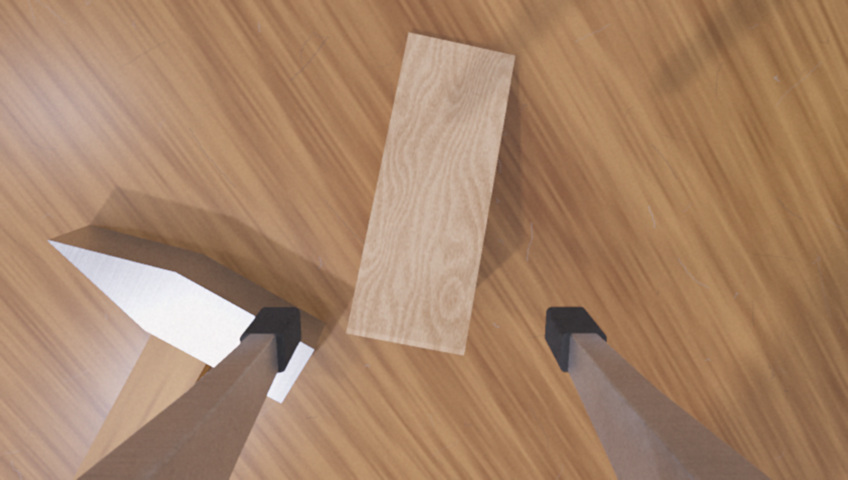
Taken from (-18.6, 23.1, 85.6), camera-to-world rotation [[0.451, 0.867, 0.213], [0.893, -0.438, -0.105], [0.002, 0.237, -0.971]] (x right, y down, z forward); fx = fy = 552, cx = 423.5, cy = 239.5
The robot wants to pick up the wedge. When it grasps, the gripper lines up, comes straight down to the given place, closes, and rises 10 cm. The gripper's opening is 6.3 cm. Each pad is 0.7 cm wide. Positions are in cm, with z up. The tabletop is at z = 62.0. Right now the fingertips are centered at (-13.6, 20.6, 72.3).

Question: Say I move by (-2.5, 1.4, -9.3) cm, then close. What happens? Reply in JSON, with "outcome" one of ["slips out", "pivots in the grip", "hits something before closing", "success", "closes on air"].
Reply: {"outcome": "success"}

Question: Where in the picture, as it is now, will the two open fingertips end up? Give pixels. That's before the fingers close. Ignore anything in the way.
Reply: (348, 172) and (502, 172)

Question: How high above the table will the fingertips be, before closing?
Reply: 0.9 cm

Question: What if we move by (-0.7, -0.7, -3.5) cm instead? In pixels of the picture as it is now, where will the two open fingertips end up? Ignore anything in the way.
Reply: (295, 271) and (492, 271)

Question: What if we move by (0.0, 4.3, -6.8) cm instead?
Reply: (441, 204) and (611, 204)
